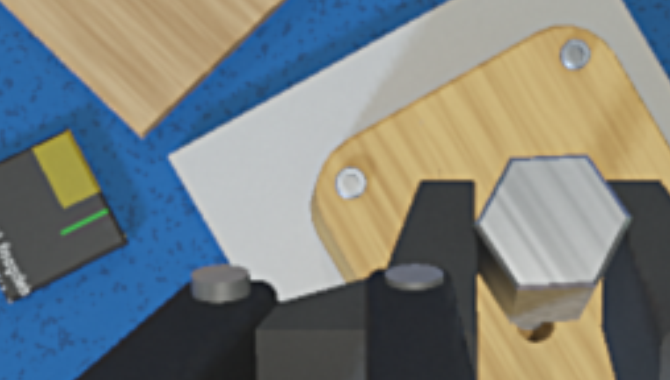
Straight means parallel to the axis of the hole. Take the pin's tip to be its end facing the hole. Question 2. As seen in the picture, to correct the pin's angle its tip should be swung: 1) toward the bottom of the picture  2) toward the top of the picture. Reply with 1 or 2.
2
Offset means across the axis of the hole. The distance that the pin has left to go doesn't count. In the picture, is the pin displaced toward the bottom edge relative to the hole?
No
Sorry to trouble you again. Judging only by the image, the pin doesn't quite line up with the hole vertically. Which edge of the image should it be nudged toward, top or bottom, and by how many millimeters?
Bottom, 1.4 mm
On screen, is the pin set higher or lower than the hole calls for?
higher
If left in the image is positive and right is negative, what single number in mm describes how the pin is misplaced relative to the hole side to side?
+2.1 mm
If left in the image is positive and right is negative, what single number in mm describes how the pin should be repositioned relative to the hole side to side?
-2.1 mm
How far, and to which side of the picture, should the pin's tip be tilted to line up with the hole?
8.9° to the left
